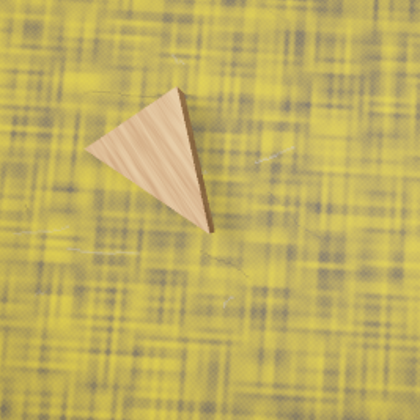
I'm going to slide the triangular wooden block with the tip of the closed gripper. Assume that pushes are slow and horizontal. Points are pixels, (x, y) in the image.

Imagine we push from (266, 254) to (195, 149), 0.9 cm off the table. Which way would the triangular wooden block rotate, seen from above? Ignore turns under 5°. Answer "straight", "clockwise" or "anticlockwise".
straight
